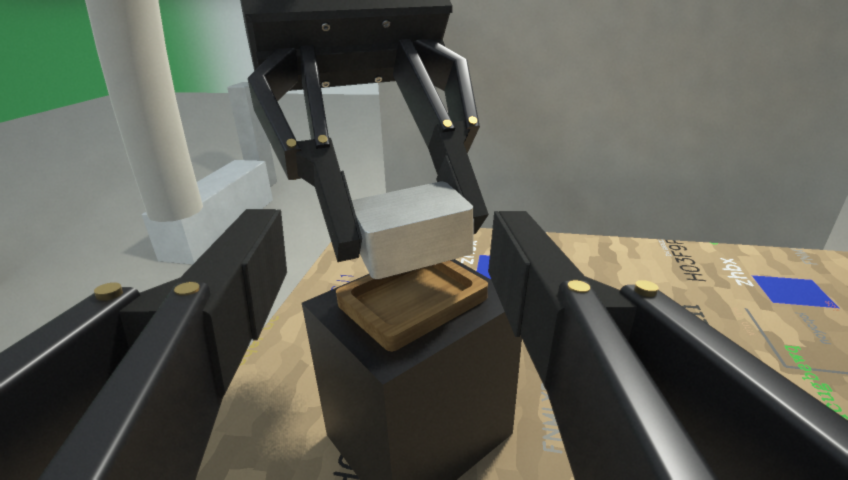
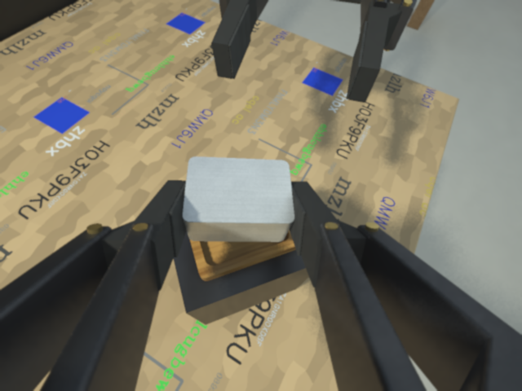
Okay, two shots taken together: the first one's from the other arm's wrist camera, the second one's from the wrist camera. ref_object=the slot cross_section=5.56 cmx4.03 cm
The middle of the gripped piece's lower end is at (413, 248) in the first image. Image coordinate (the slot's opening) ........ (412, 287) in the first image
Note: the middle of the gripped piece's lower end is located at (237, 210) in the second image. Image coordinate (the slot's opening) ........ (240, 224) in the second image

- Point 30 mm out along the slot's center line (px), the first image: (409, 237)
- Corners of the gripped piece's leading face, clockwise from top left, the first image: (354, 243), (446, 221), (476, 253), (372, 281)
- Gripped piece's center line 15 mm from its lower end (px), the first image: (410, 222)
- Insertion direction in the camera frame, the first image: [0.03, 0.88, 0.48]
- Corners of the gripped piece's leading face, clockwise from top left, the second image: (193, 181), (280, 184), (285, 241), (187, 241)
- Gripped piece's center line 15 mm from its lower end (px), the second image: (238, 198)
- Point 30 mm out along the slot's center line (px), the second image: (240, 203)
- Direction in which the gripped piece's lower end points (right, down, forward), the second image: [-0.11, 0.49, 0.87]
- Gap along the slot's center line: 23 mm
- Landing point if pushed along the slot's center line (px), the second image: (237, 225)
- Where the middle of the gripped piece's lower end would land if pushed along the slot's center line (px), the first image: (414, 285)
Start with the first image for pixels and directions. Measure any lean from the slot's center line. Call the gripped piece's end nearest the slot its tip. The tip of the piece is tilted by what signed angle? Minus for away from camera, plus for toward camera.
-2°
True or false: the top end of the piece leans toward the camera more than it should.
True
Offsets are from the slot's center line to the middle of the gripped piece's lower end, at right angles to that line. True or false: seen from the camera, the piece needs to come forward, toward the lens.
True
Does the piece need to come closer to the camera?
Yes.
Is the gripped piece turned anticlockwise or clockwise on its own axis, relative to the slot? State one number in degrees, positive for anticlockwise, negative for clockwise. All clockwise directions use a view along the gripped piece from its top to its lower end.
-19
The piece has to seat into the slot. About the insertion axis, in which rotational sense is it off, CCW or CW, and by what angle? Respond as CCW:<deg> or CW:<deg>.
CW:19
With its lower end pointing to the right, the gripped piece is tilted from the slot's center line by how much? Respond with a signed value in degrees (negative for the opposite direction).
2
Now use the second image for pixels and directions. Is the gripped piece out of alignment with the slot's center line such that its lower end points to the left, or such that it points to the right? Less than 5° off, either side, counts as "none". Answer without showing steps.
none
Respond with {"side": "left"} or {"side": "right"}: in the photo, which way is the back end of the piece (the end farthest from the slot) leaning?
{"side": "right"}
